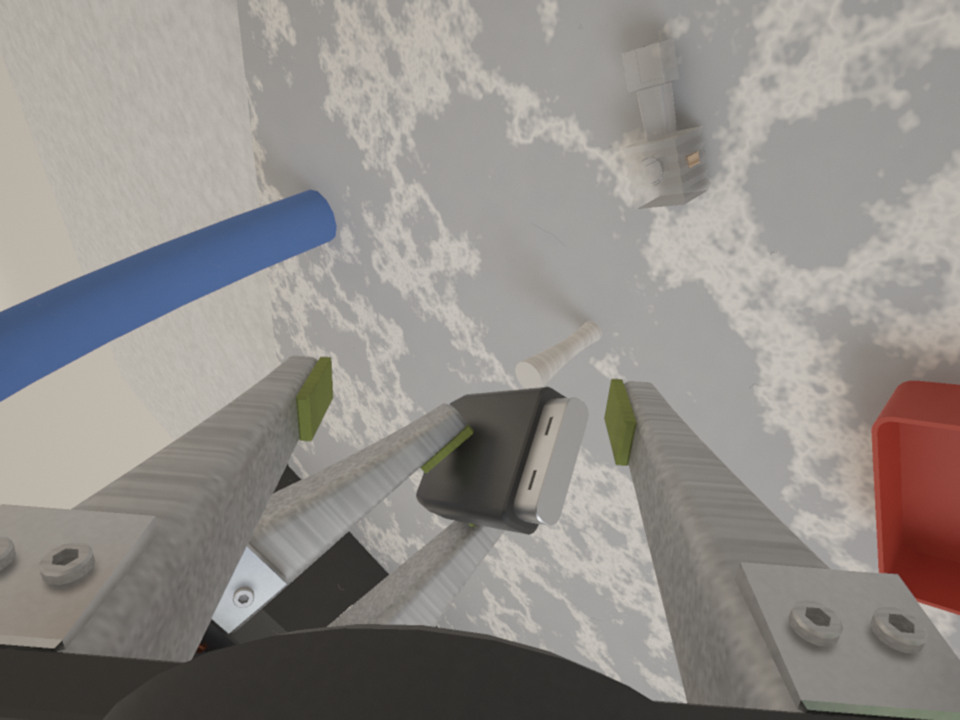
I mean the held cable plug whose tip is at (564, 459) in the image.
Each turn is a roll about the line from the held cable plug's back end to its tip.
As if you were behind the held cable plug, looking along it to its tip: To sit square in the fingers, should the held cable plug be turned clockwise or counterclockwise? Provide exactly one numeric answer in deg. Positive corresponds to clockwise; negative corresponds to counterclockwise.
-22
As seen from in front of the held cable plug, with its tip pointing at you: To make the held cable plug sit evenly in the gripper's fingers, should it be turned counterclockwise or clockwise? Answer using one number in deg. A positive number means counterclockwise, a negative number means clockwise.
-22
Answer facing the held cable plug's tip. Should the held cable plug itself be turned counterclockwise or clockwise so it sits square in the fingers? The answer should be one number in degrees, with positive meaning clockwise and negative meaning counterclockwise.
22
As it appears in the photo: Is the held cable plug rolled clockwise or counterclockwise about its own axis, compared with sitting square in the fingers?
Counterclockwise
